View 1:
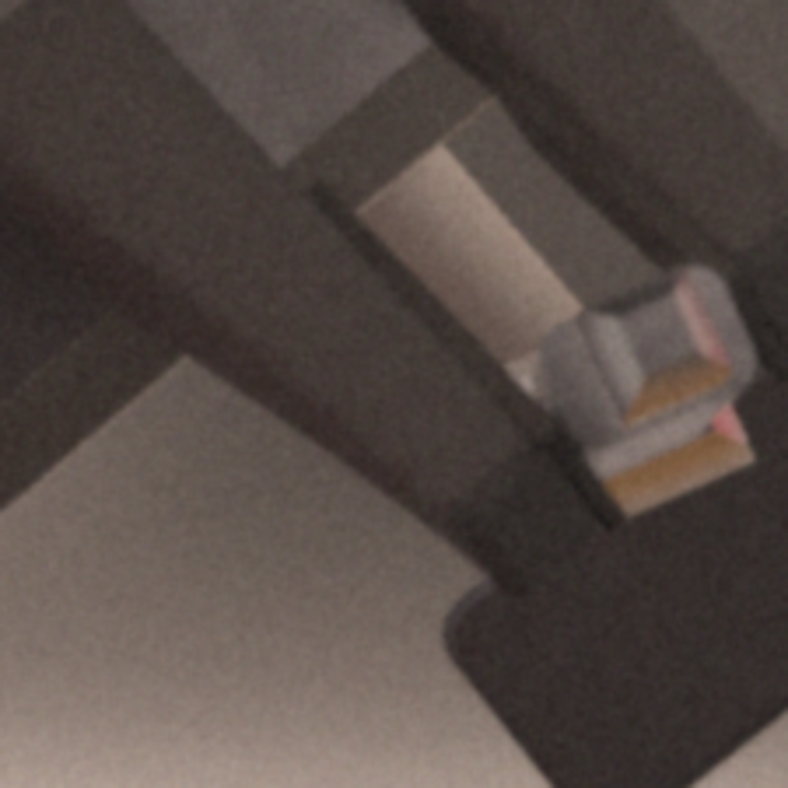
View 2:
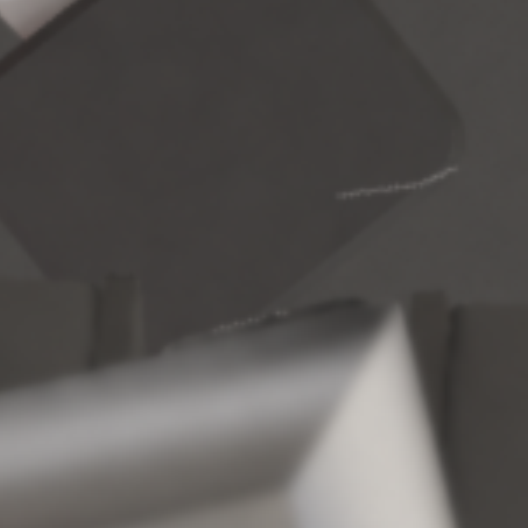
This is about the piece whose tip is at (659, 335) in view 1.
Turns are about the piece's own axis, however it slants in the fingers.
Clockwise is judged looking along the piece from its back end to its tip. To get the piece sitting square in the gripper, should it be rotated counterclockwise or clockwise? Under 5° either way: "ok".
Clockwise

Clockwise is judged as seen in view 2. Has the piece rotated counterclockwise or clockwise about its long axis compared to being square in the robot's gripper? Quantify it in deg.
Counterclockwise, 16.8°

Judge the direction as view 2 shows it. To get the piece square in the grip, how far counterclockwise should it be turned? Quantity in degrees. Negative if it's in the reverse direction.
-16.8

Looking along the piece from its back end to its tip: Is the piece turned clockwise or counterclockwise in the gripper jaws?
Counterclockwise

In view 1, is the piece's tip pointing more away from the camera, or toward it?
Toward
